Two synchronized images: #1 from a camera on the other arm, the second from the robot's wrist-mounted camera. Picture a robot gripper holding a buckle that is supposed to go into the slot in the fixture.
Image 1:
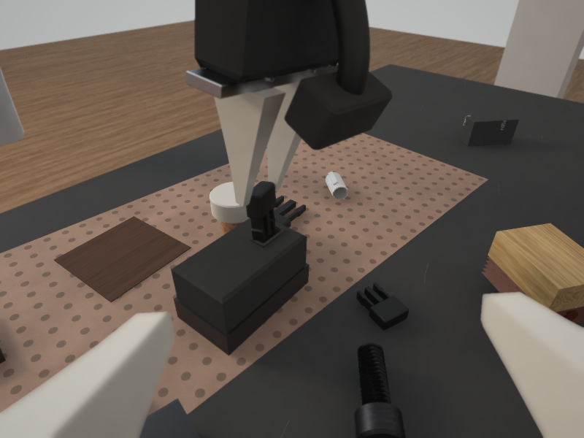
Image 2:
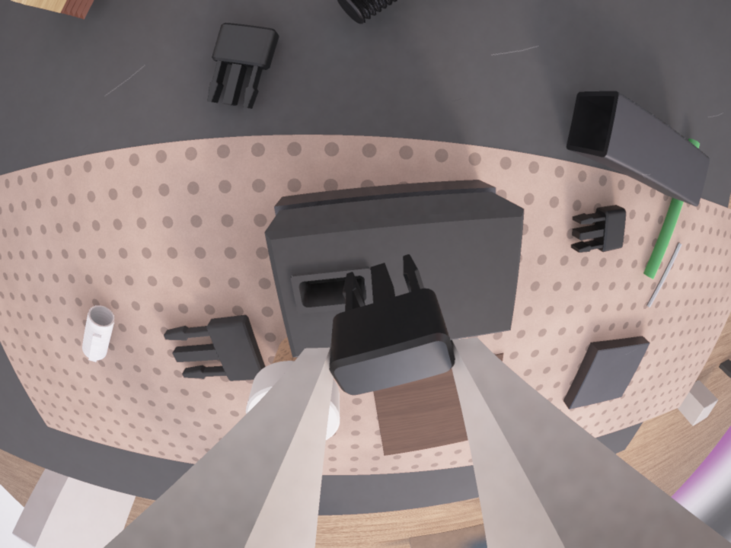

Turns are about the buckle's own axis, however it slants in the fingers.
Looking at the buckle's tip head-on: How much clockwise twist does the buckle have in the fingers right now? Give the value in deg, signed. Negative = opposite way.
14
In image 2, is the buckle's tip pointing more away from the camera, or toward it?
away
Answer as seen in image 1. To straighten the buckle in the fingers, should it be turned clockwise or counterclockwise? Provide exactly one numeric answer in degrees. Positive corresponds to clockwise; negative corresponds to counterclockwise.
14
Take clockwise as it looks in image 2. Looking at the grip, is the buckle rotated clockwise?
no
